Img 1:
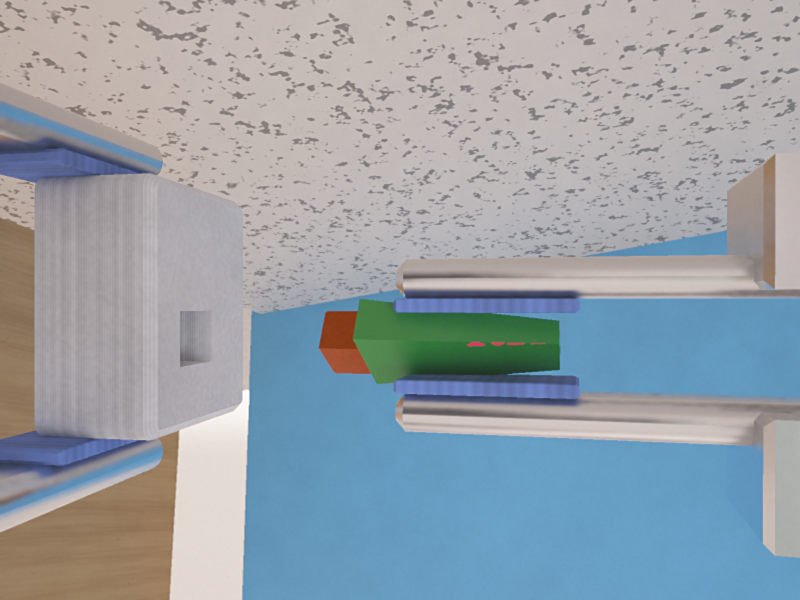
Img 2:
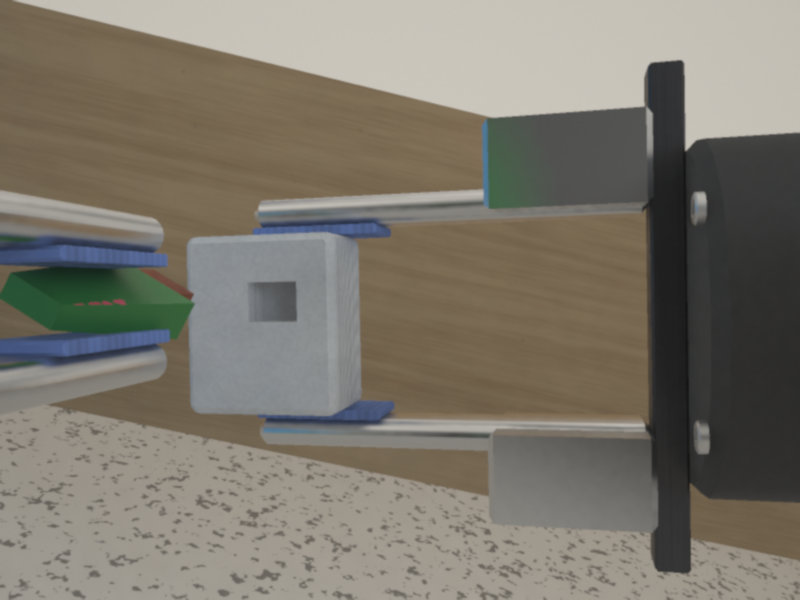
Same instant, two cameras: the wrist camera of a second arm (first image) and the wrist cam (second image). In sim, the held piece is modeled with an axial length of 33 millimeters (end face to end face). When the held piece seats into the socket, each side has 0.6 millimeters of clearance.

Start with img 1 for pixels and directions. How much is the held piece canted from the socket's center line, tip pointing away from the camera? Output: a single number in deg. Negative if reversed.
2

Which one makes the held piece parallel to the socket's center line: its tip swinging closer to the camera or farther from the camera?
Closer

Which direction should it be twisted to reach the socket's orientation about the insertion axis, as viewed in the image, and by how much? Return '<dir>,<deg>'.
counterclockwise,30

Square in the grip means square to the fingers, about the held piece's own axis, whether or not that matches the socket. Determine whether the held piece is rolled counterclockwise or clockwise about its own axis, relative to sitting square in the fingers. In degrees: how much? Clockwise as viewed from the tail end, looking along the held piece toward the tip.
Clockwise, 30°

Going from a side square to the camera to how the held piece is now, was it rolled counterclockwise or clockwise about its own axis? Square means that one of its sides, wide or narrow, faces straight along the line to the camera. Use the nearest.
Clockwise

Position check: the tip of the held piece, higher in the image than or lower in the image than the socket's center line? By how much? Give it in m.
Lower, 0.001 m

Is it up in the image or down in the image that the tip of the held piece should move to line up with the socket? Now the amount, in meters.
Up, 0.001 m

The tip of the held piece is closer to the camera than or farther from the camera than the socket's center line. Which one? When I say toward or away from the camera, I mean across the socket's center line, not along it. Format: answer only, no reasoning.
Farther
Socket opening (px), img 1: (196, 337)
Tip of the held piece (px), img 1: (329, 342)
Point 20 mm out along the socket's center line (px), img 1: (338, 338)
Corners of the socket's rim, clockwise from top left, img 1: (180, 311), (211, 310), (211, 361), (180, 366)
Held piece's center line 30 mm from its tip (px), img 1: (535, 345)
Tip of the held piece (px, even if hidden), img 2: (166, 297)
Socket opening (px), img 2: (272, 301)
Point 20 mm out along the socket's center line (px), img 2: (220, 304)
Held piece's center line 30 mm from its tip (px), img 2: (47, 300)
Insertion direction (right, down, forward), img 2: [0.23, -0.02, 0.97]
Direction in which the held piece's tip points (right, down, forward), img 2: [0.19, -0.02, 0.98]
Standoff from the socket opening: 0.015 m
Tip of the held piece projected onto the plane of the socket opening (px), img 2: (211, 296)
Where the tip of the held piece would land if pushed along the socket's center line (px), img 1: (232, 341)
